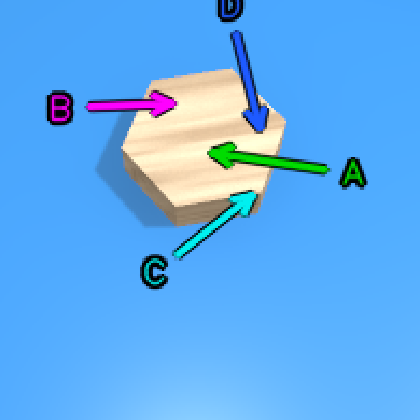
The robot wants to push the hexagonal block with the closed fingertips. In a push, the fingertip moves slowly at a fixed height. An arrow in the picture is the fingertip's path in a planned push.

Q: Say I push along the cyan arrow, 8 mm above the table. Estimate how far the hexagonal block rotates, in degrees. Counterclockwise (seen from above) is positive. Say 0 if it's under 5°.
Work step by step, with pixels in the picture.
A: The push goes from [177, 254] to [252, 195].
In the picture, it goes mostly right.
The center of mass is at [204, 146].
The push's line passes below the center of mass.
Pushing right, below the center of mass, turns it counterclockwise.
Answer: 36
